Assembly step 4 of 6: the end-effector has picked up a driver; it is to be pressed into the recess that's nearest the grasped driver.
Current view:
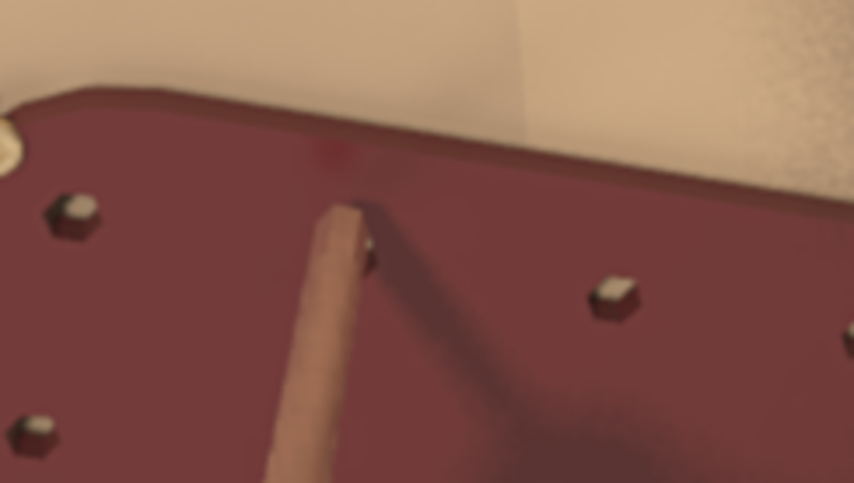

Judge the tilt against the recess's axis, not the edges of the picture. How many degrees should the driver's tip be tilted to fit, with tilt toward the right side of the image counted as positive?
-6°
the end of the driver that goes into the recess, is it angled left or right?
right
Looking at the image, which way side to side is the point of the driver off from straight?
Right
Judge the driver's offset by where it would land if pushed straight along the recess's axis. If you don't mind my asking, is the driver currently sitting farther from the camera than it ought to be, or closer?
closer
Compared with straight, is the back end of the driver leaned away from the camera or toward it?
Toward the camera
